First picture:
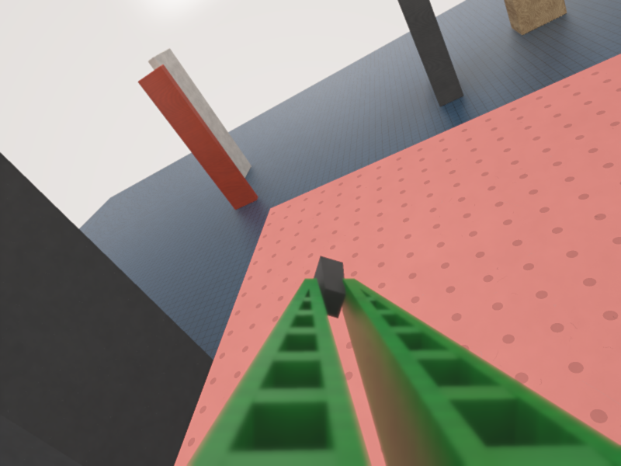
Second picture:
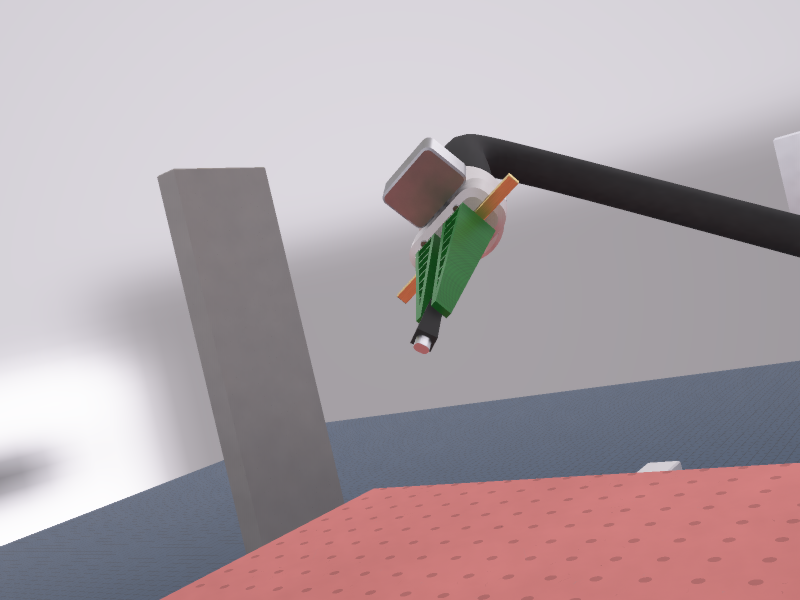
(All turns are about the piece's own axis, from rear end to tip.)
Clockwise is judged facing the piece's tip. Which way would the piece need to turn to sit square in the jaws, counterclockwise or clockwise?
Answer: clockwise
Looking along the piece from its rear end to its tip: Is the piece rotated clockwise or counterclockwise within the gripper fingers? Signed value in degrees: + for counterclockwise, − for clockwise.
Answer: -16
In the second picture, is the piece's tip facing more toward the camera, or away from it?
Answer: toward
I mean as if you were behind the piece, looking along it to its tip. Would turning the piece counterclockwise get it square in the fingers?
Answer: yes
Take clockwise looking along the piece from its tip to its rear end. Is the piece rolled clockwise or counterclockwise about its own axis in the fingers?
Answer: counterclockwise
